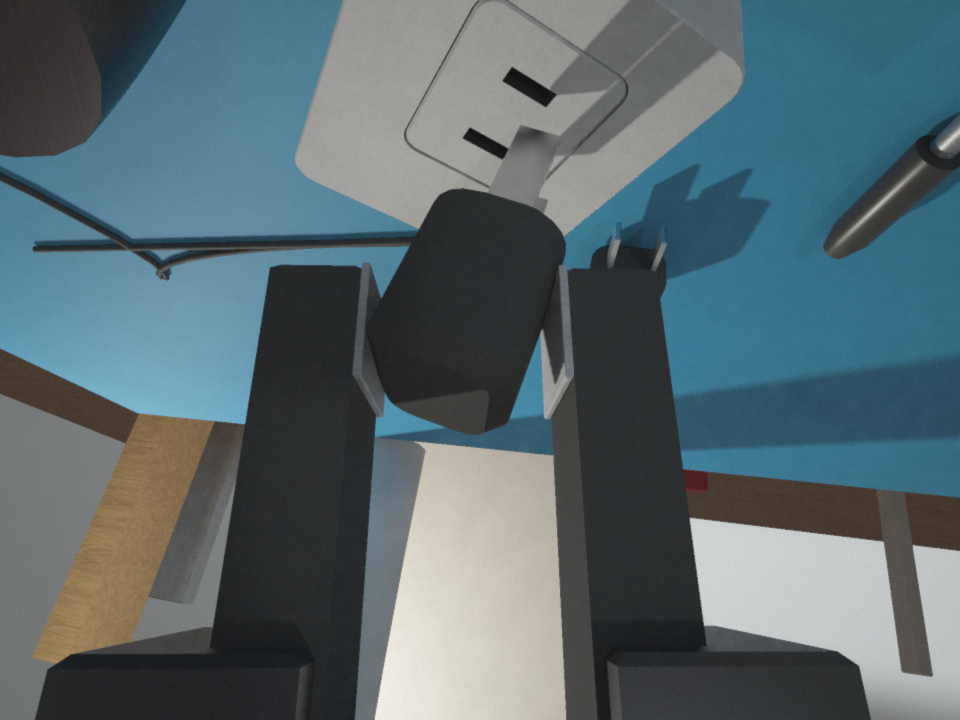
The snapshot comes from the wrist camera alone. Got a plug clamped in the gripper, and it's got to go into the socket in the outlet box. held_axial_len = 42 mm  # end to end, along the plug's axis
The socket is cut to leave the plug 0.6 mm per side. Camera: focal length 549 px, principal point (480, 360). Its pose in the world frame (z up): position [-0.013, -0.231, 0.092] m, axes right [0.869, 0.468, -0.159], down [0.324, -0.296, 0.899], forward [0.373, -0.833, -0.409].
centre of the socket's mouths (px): (506, 117)
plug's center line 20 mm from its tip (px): (493, 261)
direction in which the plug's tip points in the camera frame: [0.34, -0.83, 0.45]
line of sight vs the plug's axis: 43 deg
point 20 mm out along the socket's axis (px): (486, 223)
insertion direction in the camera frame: [0.16, -0.90, 0.41]
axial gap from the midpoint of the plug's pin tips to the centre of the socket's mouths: 3.4 mm
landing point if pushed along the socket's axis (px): (537, 150)
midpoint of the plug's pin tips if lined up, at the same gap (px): (503, 134)
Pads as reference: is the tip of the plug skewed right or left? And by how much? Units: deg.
20 deg right
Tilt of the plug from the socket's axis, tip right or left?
right
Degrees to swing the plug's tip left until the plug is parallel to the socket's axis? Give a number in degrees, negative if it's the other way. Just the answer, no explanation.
11
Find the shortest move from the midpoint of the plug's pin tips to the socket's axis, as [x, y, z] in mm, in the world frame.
[-7.3, 2.5, 0.0]
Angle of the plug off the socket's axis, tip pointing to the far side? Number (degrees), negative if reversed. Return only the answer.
3
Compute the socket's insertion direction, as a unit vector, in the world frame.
[0.00, 0.00, -1.00]
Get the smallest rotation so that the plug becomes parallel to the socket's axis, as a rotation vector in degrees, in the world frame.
[-2, 11, 0]
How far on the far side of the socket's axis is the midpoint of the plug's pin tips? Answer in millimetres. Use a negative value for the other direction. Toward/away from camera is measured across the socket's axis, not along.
5.3
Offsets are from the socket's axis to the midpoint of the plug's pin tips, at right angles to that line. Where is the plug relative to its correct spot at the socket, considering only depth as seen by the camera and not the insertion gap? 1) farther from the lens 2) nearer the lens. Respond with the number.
1
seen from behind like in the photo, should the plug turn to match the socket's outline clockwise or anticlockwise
clockwise
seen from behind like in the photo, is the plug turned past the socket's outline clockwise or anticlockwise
anticlockwise
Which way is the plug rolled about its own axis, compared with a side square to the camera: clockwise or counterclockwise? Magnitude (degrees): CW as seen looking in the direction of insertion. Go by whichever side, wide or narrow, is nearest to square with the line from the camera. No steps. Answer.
11 deg counterclockwise
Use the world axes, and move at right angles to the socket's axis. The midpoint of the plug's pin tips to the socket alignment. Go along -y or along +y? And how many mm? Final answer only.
2.5 mm +y
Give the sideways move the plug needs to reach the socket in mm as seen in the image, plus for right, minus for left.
-5.6 mm
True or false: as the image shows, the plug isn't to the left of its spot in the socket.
True
